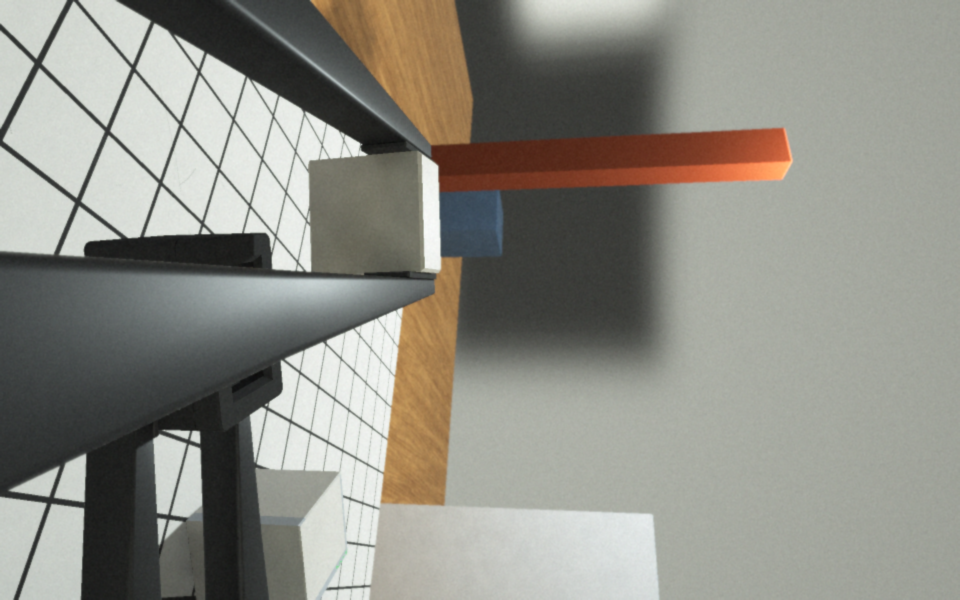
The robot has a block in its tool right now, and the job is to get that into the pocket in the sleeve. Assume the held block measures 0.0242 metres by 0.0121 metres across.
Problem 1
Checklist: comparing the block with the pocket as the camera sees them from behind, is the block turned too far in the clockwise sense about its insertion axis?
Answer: Yes

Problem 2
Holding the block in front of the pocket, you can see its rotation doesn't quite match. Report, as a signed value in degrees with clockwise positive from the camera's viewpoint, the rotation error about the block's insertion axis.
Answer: +9 degrees

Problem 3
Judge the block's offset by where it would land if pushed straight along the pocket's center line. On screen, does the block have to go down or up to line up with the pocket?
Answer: Down

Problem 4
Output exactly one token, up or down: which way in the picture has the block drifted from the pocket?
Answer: up

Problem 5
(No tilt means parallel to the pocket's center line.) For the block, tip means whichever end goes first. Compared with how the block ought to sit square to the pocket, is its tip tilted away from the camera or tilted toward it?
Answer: Away from the camera

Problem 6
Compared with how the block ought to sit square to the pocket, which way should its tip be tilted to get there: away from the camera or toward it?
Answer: Toward it

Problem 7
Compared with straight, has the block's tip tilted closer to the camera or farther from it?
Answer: Farther from the camera.

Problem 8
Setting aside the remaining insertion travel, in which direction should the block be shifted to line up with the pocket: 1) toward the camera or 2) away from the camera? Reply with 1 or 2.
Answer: 1
